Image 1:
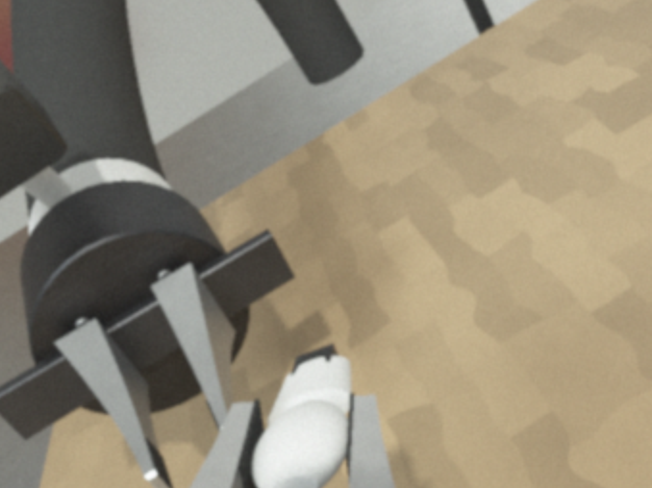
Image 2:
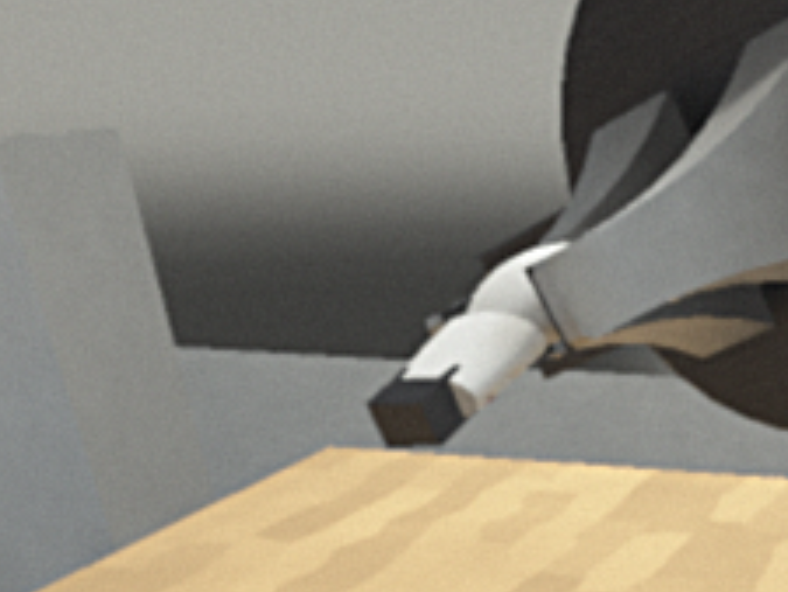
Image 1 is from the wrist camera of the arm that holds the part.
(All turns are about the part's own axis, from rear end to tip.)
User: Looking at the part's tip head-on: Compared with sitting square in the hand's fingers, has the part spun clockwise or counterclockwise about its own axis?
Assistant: clockwise

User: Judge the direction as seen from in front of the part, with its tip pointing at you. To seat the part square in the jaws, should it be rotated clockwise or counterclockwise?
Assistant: counterclockwise

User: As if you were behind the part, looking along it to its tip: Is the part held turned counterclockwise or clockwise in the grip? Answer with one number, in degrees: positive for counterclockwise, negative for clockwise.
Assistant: 18
